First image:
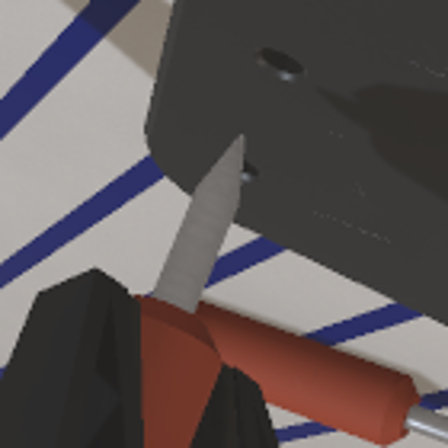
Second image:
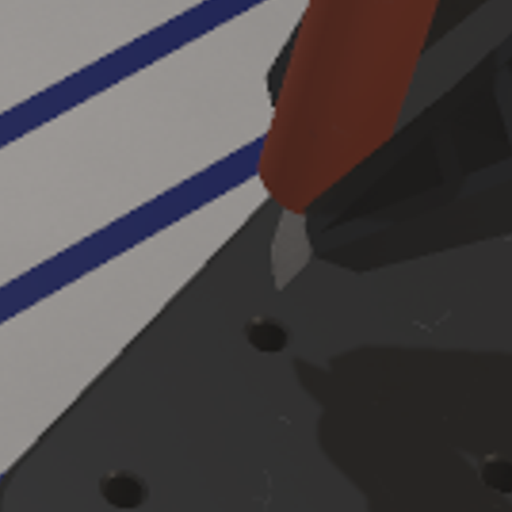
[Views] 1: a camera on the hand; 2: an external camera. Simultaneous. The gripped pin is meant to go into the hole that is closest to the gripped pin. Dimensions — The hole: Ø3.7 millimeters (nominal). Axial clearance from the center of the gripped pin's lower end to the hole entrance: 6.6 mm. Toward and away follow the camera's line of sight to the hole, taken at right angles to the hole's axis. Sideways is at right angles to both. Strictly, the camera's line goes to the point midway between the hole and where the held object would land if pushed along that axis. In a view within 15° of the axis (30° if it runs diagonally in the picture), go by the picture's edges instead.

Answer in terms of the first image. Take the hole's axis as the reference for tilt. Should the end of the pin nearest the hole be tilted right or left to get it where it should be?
right
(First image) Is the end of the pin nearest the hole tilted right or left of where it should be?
left
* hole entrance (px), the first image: (279, 64)
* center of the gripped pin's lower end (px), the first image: (242, 136)
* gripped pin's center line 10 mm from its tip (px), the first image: (193, 254)
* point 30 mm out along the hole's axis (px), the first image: (106, 409)
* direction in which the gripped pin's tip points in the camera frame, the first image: [0.39, -0.89, 0.24]
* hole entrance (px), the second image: (268, 334)
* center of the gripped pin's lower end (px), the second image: (278, 287)
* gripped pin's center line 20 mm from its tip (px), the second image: (322, 153)
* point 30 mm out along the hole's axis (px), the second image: (320, 116)
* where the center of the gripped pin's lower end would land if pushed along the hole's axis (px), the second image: (267, 333)
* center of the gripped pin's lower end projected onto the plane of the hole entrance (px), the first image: (279, 64)
